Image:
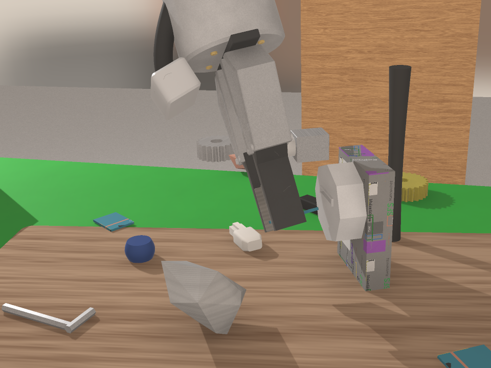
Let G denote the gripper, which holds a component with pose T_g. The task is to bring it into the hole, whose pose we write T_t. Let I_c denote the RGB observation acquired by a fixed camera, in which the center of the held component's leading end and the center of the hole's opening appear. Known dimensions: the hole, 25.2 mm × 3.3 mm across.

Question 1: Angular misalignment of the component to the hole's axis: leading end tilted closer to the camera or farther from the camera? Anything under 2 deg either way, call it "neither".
neither

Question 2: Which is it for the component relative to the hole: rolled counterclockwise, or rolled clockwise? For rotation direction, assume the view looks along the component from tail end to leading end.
Counterclockwise

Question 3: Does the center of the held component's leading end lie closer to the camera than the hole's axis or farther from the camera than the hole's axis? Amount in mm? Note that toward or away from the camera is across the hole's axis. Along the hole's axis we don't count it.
Unclear from this view: somewhere between 1.0 mm farther and 12.0 mm farther. I'd look again from closer, or from another side.

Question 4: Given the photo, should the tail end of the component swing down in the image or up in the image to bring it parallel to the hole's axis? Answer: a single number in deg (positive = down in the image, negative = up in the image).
-9.5

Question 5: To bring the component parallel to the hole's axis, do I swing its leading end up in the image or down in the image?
Down
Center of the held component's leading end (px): [314, 209]
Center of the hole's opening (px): [325, 195]
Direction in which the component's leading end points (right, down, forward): [0.95, -0.27, 0.18]
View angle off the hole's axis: 73.6 deg
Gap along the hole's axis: 8.2 mm
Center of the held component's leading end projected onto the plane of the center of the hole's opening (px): [325, 208]
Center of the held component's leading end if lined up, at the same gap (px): [314, 196]
